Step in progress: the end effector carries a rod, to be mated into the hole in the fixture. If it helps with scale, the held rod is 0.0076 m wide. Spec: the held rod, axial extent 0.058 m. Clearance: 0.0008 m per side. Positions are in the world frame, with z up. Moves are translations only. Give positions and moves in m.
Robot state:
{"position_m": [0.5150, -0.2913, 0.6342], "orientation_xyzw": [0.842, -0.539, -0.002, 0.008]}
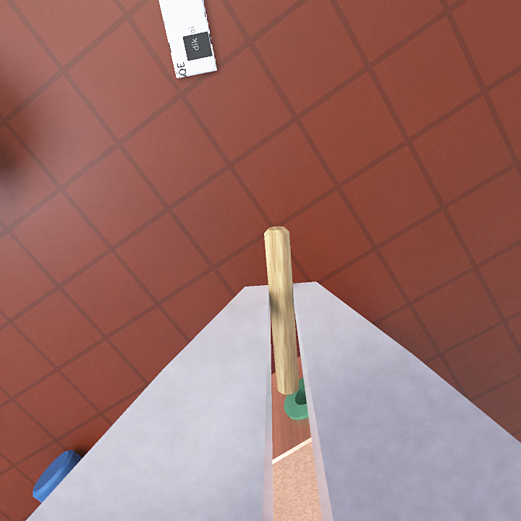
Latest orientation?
[0.842, -0.539, -0.002, 0.008]
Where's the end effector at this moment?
[0.5150, -0.2913, 0.6342]
